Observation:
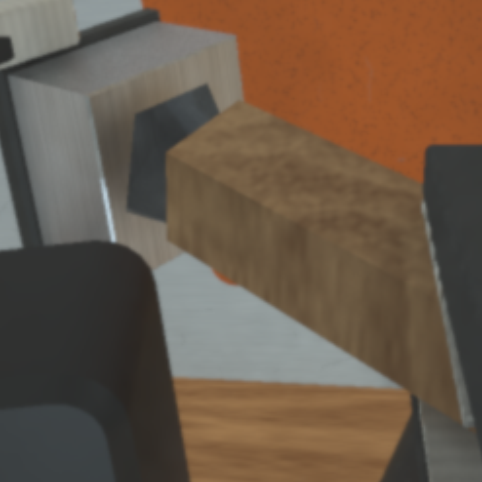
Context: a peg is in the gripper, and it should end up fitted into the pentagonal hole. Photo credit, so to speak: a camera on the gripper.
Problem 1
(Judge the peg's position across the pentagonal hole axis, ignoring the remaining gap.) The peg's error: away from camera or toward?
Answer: Toward the camera.
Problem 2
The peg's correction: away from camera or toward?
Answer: Away from the camera.
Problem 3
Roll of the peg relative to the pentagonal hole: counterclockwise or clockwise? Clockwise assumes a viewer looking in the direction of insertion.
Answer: Counterclockwise
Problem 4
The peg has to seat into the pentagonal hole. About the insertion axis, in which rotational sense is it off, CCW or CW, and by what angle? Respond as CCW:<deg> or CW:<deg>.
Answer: CCW:14
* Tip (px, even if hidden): x=213, y=174
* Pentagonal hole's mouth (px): x=181, y=159
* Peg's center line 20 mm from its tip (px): x=311, y=227
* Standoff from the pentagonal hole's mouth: 10.0 mm
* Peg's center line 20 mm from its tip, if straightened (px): x=318, y=205
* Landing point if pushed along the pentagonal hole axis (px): x=167, y=160
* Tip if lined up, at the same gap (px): x=227, y=172
